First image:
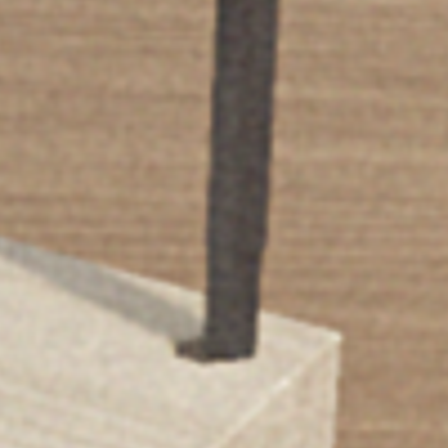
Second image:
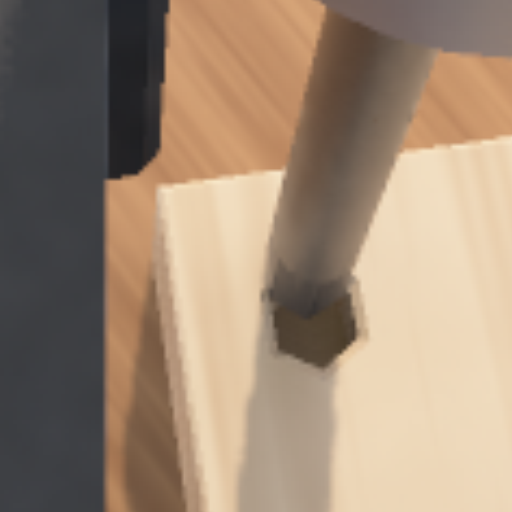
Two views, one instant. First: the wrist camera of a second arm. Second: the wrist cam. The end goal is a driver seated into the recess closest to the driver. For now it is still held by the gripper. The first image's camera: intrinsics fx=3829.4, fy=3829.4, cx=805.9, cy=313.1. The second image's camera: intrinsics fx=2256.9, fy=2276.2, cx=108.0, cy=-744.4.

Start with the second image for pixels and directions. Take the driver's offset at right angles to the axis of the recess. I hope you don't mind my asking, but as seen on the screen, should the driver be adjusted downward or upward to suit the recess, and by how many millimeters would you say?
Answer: Downward, 2.3 mm
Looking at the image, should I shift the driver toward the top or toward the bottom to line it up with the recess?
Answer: Shift it toward the bottom of the image.
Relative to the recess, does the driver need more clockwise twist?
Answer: No.
